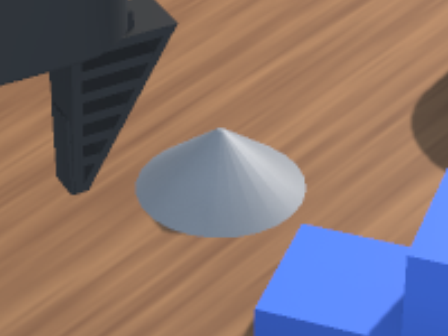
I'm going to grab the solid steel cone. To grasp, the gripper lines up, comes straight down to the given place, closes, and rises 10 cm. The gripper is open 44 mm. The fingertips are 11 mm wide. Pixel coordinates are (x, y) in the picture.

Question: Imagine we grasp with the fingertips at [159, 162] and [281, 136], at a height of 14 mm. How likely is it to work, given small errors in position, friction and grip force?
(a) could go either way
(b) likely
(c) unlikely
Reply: c
